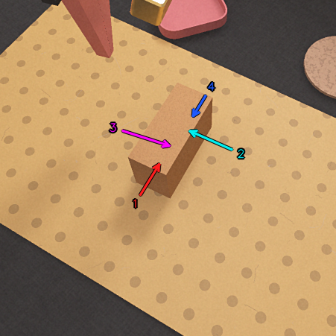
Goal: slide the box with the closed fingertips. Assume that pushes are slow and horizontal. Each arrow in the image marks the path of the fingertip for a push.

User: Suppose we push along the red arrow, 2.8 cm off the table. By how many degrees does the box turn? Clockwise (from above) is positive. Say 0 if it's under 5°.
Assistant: 0
